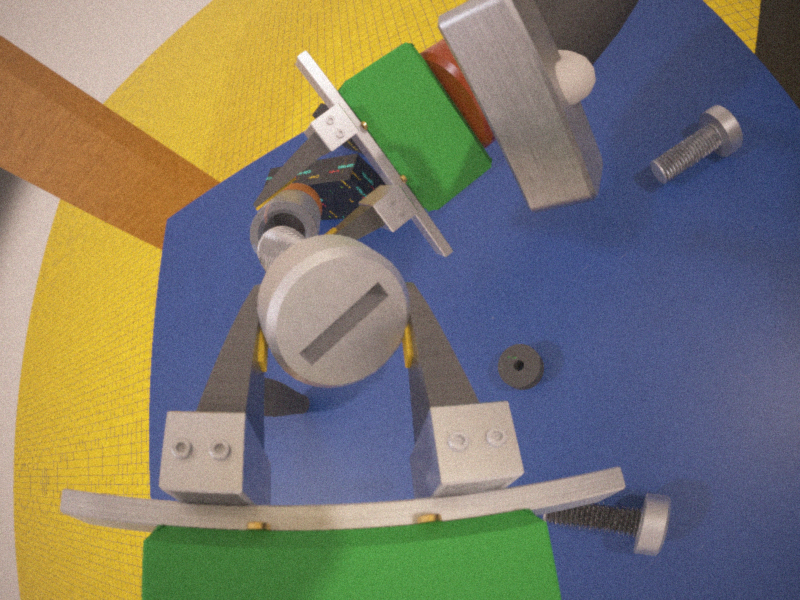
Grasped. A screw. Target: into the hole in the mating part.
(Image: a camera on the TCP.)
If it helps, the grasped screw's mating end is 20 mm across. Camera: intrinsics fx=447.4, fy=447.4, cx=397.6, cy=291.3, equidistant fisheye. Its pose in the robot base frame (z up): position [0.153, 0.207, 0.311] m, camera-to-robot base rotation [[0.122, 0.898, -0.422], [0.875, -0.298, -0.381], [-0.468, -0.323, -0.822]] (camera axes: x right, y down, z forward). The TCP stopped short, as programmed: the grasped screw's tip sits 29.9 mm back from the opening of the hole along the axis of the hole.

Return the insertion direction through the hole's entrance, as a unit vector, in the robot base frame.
[-0.72, -0.38, -0.59]
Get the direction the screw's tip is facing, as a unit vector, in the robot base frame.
[-0.70, -0.61, -0.38]
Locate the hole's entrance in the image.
(283, 235)
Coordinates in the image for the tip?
(280, 249)
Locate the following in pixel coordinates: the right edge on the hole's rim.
(305, 234)
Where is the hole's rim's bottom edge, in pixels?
(285, 256)
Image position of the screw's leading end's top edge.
(279, 227)
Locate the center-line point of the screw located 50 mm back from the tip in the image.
(314, 289)
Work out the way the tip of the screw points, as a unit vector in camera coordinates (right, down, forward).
[-0.44, -0.32, 0.84]
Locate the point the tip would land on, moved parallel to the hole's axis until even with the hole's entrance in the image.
(288, 233)
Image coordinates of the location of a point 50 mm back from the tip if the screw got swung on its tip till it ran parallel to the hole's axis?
(262, 292)
